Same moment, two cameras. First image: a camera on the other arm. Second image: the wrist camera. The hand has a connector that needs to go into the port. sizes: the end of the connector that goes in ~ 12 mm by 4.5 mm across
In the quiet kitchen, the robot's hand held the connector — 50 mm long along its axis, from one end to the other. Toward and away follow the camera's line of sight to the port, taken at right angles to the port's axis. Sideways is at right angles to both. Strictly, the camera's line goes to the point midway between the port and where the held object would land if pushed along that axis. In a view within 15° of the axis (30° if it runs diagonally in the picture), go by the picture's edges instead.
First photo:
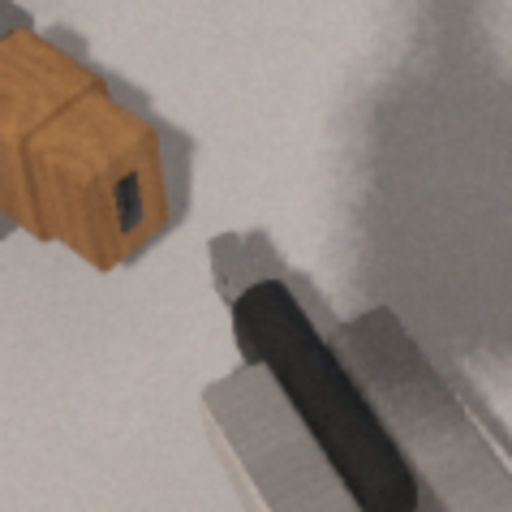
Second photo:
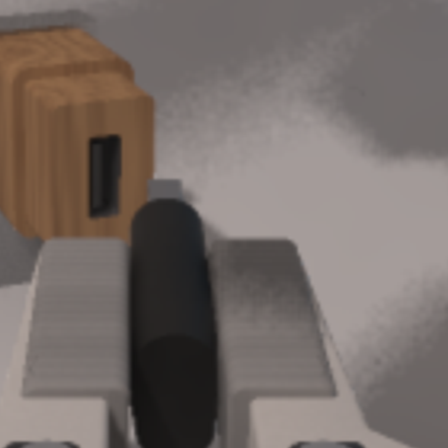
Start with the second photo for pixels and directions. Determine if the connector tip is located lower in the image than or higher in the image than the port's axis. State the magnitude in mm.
0.2 mm higher

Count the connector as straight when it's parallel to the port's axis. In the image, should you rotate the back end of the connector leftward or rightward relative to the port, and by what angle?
Rightward, 21°

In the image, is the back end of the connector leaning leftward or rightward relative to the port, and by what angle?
Leftward, 21°

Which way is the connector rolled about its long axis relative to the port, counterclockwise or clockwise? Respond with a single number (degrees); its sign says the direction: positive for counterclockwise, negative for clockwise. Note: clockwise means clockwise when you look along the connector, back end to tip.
0
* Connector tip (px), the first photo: (223, 258)
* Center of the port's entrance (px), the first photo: (128, 202)
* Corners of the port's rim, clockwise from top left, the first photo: (112, 186), (135, 167), (144, 218), (122, 237)
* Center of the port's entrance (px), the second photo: (104, 177)
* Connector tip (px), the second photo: (164, 221)
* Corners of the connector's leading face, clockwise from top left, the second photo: (147, 178), (181, 178), (180, 263), (147, 263)
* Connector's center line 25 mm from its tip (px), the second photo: (168, 298)
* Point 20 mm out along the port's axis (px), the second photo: (157, 226)
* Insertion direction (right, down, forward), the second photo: [-0.36, -0.30, 0.88]
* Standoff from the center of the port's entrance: 18.9 mm
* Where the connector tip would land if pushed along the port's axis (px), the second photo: (113, 174)
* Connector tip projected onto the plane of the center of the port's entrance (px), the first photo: (135, 196)
